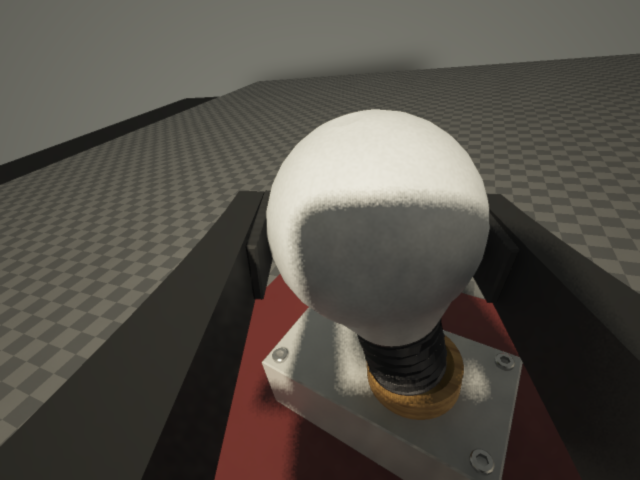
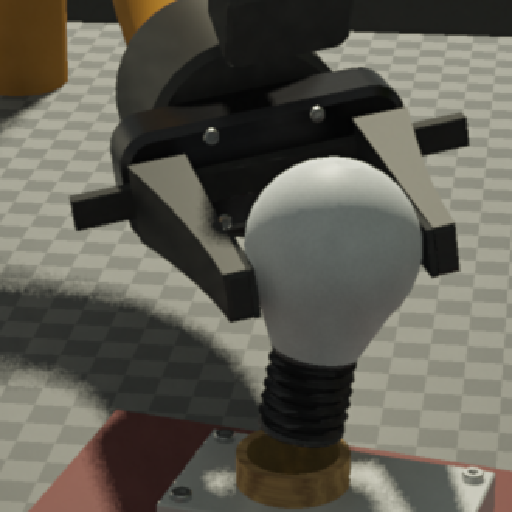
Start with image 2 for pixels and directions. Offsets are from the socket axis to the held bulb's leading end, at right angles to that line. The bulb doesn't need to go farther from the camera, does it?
No, it doesn't.

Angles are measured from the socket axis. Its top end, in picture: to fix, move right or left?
left

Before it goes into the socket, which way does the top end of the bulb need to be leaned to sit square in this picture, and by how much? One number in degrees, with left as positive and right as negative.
9°

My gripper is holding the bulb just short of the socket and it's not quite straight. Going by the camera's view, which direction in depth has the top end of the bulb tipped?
Away from the camera

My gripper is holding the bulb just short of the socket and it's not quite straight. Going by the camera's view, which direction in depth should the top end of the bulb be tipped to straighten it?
Toward the camera

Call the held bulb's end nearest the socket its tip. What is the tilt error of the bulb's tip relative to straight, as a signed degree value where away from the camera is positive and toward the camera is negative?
-3°

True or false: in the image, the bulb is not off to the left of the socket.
True

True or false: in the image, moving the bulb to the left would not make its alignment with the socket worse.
True

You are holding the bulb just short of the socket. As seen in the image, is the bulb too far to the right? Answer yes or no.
Yes
